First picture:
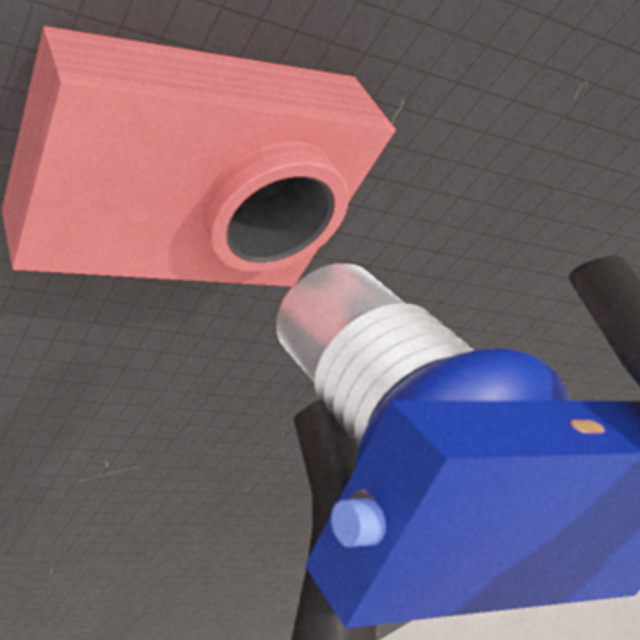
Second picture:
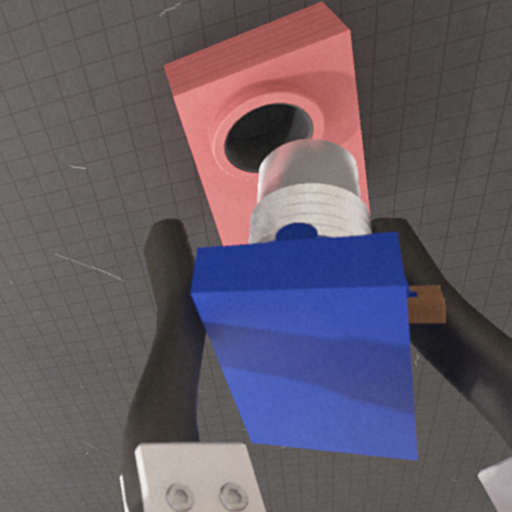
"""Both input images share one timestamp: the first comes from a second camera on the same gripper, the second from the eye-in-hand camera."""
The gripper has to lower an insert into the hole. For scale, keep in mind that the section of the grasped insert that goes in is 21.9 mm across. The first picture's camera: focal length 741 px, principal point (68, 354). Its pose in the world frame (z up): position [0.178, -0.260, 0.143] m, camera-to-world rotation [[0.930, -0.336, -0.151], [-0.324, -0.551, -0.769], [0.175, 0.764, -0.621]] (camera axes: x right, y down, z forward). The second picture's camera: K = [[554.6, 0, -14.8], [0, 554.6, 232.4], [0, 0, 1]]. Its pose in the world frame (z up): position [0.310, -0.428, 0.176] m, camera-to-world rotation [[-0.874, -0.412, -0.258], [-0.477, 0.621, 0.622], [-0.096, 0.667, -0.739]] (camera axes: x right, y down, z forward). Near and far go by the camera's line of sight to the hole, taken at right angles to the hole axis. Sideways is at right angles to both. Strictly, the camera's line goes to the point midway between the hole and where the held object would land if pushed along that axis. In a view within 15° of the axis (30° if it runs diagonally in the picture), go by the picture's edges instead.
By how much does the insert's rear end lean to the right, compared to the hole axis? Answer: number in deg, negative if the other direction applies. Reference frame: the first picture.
12

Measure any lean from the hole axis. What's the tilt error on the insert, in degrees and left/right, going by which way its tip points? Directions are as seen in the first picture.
12° left

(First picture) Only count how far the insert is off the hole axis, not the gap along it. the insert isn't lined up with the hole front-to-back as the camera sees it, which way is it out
back, away from the camera

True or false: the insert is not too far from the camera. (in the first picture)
False

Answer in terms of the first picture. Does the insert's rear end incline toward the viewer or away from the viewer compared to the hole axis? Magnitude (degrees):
Toward, 11°

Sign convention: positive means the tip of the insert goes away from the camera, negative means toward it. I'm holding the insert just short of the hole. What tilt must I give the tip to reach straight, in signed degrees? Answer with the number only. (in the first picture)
-11
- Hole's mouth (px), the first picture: (280, 221)
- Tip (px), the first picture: (323, 309)
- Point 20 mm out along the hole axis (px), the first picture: (315, 286)
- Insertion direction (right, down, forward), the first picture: [-0.18, -0.76, 0.62]
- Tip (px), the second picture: (306, 171)
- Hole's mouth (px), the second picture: (267, 139)
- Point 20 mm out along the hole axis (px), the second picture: (288, 180)
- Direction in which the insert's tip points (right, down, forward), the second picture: [0.34, -0.72, 0.61]
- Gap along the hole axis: 22.3 mm
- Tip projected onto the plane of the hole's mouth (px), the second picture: (280, 126)
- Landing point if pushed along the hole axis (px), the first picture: (284, 236)
